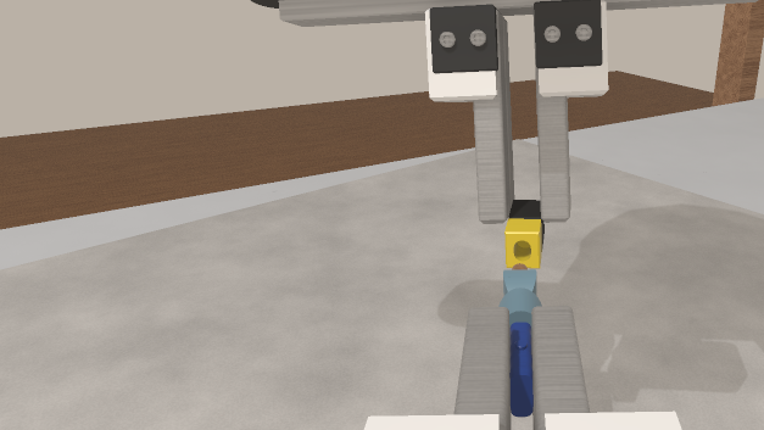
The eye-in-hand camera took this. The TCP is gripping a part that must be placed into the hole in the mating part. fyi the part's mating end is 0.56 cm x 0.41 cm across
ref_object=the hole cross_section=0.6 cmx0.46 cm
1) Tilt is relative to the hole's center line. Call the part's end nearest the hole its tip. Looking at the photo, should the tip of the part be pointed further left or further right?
It should be pointed further right.
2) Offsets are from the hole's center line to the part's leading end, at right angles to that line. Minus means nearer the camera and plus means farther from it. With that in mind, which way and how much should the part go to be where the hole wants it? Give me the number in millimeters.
-1.5 mm
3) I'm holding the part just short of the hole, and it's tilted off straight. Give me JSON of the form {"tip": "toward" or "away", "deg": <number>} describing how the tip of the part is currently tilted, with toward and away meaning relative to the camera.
{"tip": "away", "deg": 2.8}
